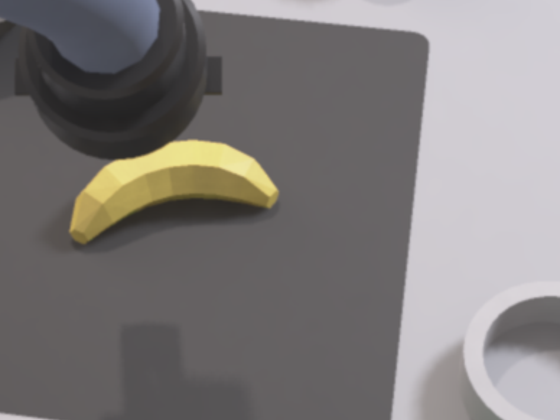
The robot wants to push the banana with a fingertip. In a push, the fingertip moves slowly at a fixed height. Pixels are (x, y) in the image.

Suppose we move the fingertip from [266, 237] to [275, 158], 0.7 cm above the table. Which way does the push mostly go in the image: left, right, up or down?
up

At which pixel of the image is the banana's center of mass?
[168, 181]

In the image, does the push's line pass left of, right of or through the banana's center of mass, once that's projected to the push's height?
Right of it

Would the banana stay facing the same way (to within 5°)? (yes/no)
no
